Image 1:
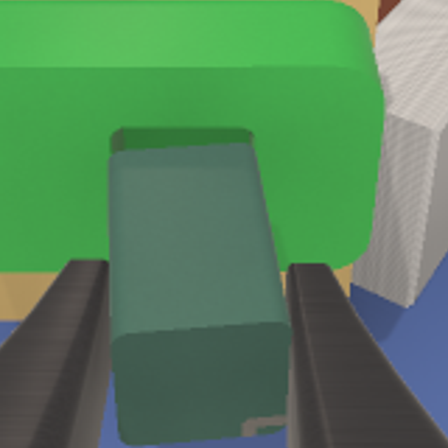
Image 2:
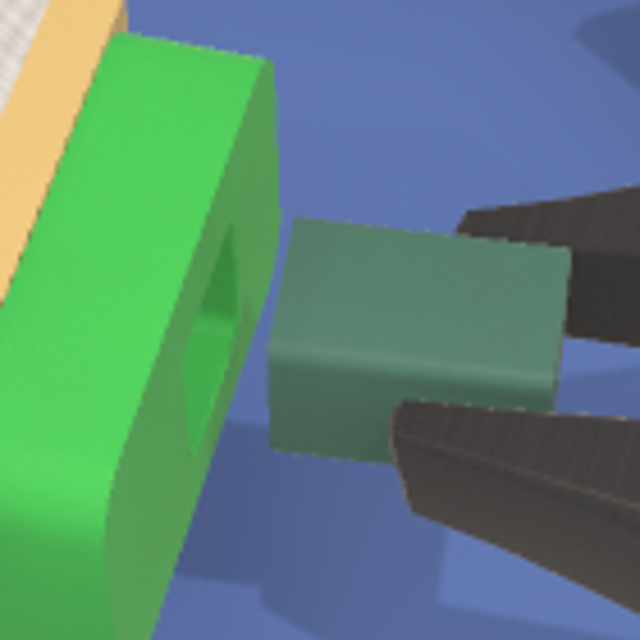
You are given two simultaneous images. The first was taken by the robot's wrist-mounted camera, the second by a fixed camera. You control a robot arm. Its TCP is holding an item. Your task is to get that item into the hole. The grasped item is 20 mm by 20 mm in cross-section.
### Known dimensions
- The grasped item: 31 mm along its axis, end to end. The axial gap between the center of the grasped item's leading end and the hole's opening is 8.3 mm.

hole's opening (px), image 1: (183, 183)
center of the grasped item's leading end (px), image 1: (183, 202)
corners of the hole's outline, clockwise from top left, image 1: (110, 129), (253, 128), (251, 232), (118, 233)
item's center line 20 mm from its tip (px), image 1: (195, 313)
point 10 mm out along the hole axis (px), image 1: (182, 231)
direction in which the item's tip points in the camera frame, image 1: [-0.10, -0.56, 0.82]
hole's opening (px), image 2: (212, 341)
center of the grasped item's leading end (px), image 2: (283, 334)
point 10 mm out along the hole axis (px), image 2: (298, 359)
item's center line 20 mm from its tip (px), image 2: (461, 355)
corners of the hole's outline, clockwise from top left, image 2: (232, 216), (239, 325), (192, 464), (182, 359)
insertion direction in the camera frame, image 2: [-0.97, -0.20, 0.13]
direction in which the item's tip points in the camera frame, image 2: [-0.99, -0.12, 0.08]
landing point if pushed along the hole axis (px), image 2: (211, 319)
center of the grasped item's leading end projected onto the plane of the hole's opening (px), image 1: (184, 163)
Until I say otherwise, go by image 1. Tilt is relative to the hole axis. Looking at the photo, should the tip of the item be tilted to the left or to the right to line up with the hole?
To the right.
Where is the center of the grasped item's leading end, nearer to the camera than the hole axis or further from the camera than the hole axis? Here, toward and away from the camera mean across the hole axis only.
nearer
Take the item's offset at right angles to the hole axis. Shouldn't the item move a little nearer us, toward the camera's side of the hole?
No
